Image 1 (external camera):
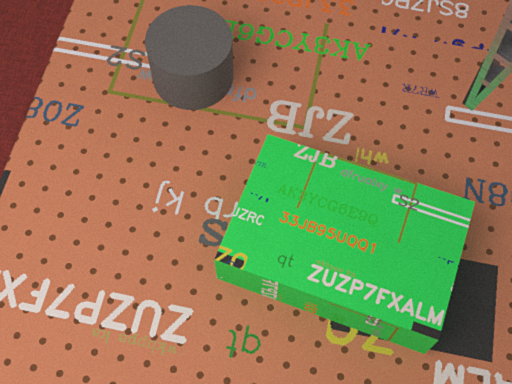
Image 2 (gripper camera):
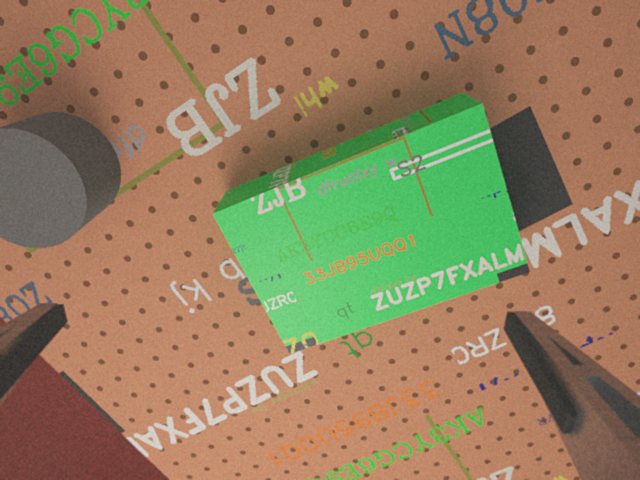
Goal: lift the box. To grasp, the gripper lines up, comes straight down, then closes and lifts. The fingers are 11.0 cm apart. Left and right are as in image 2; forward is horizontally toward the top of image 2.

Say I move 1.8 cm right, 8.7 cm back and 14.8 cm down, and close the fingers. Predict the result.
It slips out as the fingers close.
